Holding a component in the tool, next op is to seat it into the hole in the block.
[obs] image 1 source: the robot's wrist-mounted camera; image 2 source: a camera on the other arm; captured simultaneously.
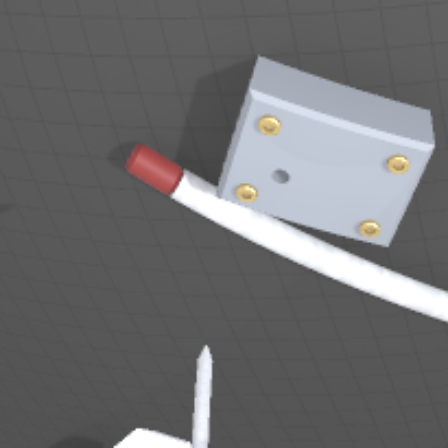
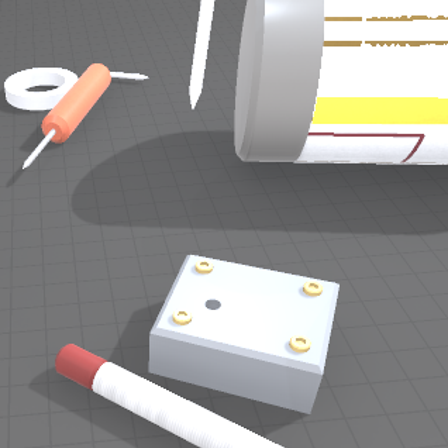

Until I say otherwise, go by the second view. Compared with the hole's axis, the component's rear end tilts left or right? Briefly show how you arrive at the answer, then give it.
Tip at (192,108)
10 mm back along its center line: (201,47)
If it were straight, that would be at (197,48)
The difference has a component of 4.2 px right
At about 6.3 px/mm, that's 4.2 / 6.3 = 0.7 mm
Its rear end leans asin(0.7 / 10) = 4° that way, so its tip points left
Final answer: right
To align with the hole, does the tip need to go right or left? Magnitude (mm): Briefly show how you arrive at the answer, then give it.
Tip at (192,108), hole at (212,304)
Gap along the axis ≈ 44.6 mm
Pushed straight in, it lands at (178,304)
Its miss has a component of 33.8 px left
Scale that way ≈ 4.58 px/mm
Offset = 33.8 / 4.58 = 7.4 mm
Final answer: 7.4 mm right
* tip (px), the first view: (206,345)
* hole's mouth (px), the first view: (280,176)
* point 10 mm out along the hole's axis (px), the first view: (275,209)
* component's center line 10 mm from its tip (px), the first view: (202,396)
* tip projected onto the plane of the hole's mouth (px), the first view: (242,172)
